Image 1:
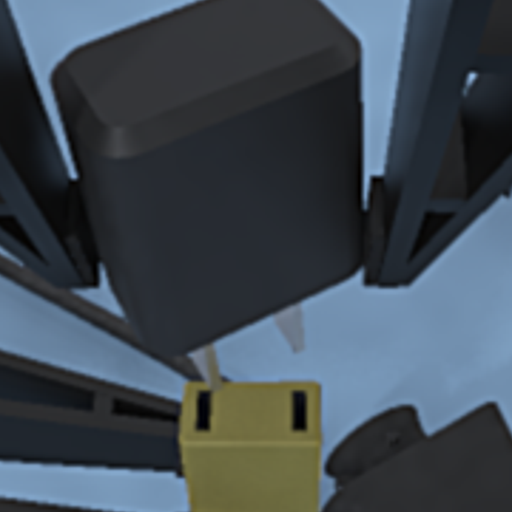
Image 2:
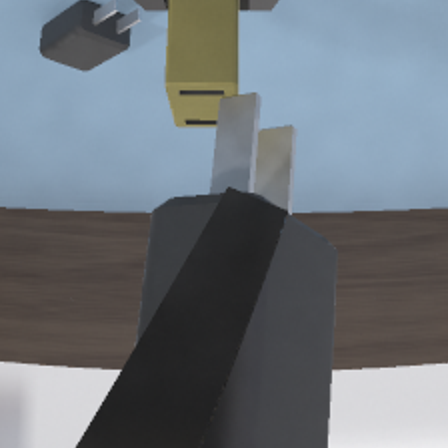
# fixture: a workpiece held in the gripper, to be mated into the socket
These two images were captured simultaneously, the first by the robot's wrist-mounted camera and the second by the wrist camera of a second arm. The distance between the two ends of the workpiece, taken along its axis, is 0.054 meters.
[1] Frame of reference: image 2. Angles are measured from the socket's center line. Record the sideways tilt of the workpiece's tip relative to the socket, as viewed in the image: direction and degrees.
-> Right, 5°

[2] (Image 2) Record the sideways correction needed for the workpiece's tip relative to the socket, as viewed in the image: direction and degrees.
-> Left, 5°

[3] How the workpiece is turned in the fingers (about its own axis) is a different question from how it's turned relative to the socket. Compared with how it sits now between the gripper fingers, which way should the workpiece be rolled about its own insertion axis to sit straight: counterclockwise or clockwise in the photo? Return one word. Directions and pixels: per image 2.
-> clockwise

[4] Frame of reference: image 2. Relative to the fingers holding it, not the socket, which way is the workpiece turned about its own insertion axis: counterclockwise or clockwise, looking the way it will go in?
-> Counterclockwise

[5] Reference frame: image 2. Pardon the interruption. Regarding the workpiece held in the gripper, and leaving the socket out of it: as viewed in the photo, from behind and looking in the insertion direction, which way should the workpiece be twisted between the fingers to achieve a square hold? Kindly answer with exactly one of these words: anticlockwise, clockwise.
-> clockwise

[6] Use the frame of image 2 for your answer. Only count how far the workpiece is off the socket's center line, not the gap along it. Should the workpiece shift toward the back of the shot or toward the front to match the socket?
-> Toward the back

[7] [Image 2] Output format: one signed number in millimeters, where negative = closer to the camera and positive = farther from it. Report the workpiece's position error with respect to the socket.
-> -0.6

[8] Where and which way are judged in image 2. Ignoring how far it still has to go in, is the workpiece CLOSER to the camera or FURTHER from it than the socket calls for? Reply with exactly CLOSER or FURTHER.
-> CLOSER

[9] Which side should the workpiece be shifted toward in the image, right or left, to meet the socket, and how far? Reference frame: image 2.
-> Left, 8.8 mm

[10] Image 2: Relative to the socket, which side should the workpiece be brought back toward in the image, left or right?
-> Left

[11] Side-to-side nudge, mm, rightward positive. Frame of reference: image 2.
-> -8.8 mm

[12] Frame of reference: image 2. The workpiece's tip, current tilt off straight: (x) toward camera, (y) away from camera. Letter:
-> y

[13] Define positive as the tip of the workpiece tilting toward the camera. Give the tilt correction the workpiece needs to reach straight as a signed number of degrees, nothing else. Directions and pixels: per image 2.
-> 3

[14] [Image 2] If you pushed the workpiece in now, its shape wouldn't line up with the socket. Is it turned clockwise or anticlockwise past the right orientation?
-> It's turned anticlockwise past it.

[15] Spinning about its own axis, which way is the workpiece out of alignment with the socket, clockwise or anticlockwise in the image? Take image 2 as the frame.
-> It's out anticlockwise.

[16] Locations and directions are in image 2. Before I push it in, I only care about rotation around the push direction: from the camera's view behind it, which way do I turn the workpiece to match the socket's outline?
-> Clockwise
